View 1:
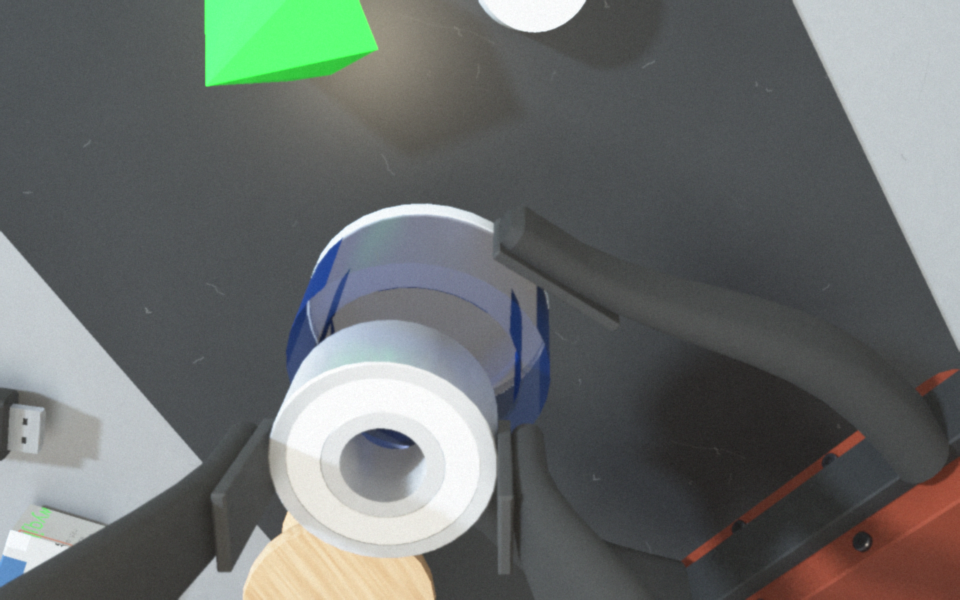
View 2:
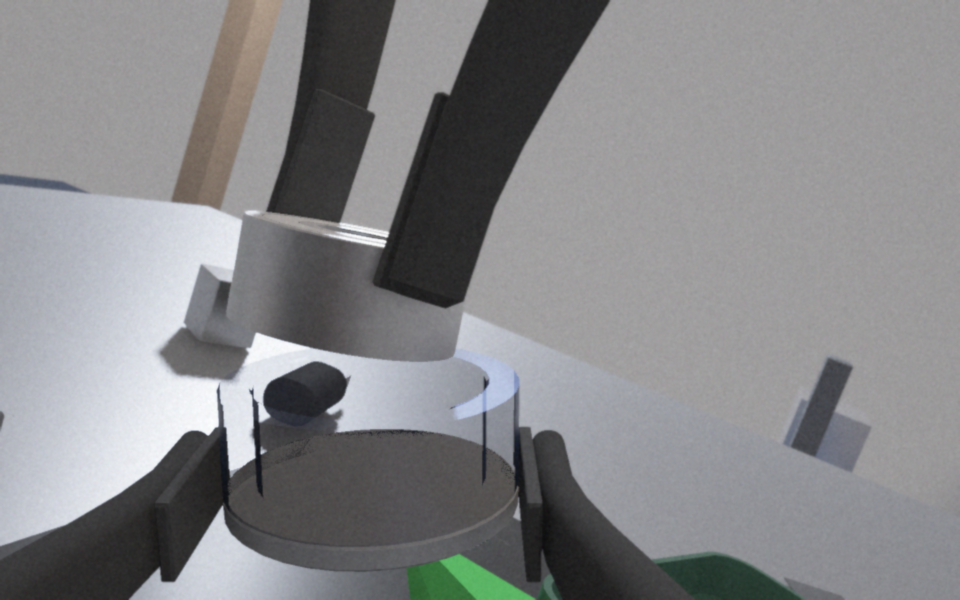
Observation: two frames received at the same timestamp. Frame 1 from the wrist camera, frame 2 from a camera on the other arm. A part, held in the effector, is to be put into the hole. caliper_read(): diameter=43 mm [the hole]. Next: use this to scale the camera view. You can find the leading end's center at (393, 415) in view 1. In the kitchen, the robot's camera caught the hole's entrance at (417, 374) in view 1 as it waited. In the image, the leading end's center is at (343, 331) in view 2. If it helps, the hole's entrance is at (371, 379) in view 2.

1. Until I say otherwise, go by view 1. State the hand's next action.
Tilt the part's back end 12 degrees away from the camera, pivoting on its leading end. Move the part 3.4 mm right and 4.1 mm toward the camera. Then push it straight in.

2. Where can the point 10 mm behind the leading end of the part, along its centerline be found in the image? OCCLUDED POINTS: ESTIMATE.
(387, 441)

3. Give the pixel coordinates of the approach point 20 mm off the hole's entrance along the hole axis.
(405, 442)

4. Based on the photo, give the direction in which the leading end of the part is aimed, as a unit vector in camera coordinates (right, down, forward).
[0.01, -0.38, 0.92]

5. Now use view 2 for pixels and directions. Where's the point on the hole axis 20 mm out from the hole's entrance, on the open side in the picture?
(368, 273)

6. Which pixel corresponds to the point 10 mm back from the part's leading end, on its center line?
(353, 278)

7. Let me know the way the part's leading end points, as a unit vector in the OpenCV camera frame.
[-0.20, 0.97, 0.11]

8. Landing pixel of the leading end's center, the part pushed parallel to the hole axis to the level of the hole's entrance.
(344, 377)

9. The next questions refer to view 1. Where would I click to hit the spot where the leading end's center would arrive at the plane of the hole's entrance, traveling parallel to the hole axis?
(399, 386)
